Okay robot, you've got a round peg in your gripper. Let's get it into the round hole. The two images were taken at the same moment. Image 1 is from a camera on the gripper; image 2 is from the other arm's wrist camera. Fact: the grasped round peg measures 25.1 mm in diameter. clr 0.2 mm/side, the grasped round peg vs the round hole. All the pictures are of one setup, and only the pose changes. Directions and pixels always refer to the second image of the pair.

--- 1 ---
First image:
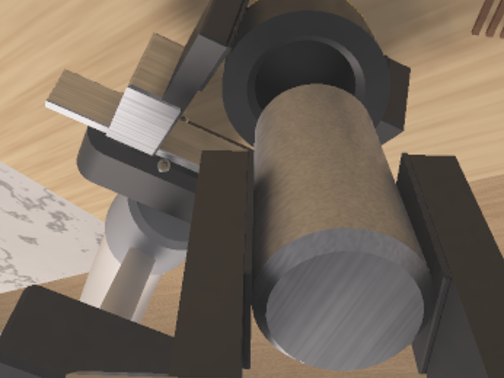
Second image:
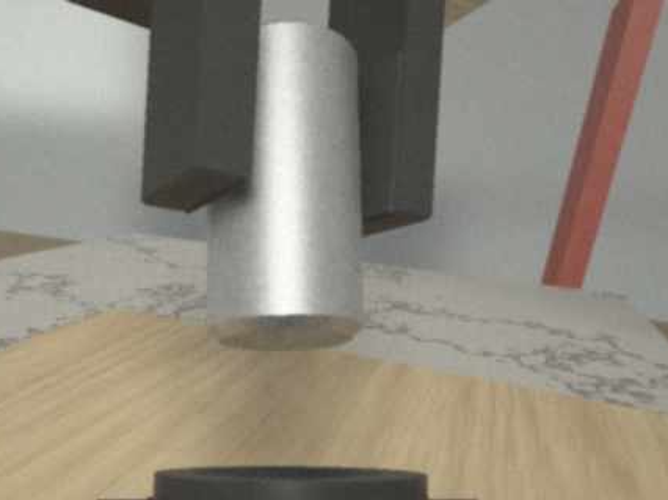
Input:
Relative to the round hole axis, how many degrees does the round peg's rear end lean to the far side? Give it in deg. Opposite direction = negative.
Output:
0

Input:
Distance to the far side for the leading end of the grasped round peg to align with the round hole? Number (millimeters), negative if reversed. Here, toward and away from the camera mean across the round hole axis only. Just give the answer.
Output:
0.0

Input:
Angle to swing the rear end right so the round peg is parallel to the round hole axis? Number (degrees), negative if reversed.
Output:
0
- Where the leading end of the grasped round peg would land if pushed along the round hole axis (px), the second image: (286, 472)
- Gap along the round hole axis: 20.9 mm

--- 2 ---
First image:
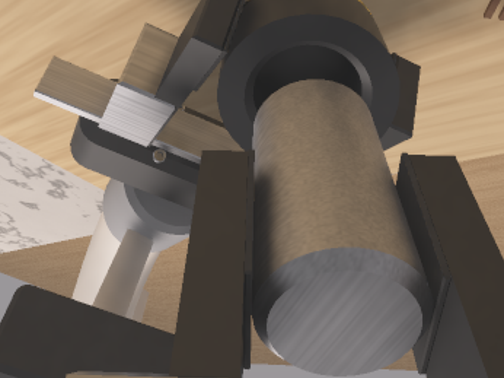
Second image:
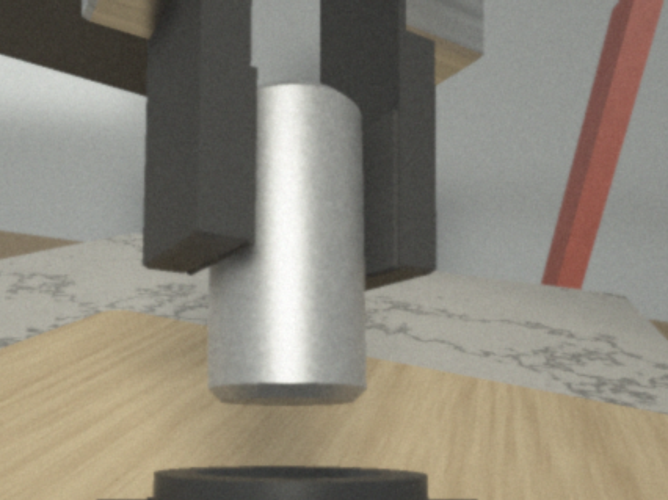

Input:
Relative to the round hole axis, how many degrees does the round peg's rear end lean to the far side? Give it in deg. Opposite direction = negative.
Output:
0

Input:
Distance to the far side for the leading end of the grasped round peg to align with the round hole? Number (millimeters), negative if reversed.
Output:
0.1

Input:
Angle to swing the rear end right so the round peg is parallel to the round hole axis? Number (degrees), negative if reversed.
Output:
0
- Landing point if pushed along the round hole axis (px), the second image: (286, 472)
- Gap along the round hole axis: 11.1 mm
